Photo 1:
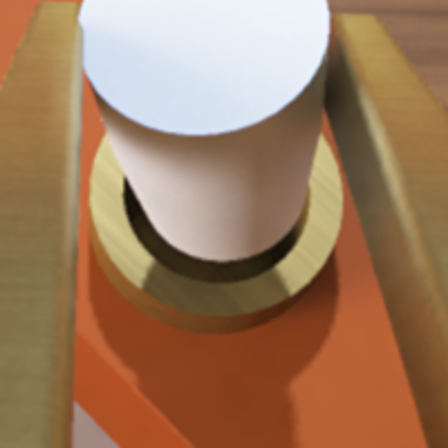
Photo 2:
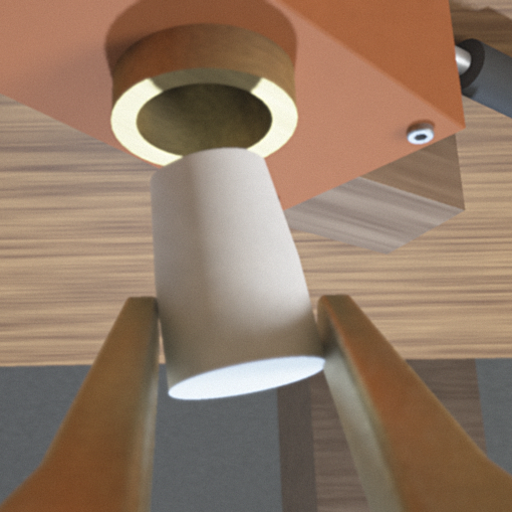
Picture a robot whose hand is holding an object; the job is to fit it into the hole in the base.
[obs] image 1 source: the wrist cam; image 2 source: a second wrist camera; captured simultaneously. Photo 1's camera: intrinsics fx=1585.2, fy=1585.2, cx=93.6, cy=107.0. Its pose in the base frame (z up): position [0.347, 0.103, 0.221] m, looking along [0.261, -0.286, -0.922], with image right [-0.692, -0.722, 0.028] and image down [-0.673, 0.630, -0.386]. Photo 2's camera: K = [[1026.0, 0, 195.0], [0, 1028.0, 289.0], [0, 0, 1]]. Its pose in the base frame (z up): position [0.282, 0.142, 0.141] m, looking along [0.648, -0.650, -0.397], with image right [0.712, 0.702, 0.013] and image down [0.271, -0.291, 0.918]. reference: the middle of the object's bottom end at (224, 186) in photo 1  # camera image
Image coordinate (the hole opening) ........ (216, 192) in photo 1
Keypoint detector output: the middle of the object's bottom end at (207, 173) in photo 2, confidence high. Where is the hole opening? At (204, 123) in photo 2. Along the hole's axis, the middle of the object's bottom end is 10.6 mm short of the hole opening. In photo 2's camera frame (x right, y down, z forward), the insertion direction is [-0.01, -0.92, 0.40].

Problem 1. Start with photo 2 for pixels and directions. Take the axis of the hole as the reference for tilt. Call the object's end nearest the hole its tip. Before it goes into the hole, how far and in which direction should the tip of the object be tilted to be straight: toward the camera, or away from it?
7.7° away from the camera

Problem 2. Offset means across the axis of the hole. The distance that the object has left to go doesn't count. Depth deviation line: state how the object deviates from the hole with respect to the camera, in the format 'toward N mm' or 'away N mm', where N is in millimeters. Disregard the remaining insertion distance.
toward 3.1 mm

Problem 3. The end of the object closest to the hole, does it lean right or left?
It leans left.
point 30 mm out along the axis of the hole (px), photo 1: (248, 84)
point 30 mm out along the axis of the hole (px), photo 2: (207, 305)
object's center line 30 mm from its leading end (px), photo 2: (247, 374)
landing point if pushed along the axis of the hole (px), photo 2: (206, 111)
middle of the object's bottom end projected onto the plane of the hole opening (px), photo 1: (214, 219)

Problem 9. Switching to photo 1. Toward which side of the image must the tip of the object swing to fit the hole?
Left

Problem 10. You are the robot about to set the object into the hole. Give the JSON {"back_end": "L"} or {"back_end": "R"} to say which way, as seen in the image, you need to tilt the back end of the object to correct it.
{"back_end": "R"}
